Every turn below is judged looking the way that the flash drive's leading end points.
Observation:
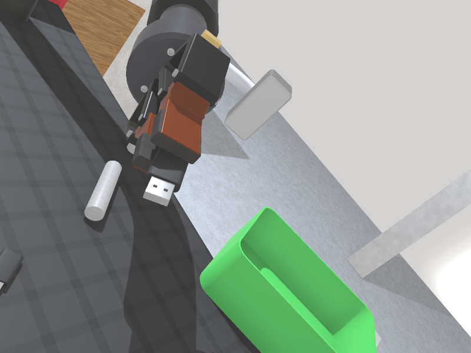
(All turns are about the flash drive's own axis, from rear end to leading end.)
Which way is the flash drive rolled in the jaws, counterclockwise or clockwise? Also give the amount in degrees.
17° clockwise
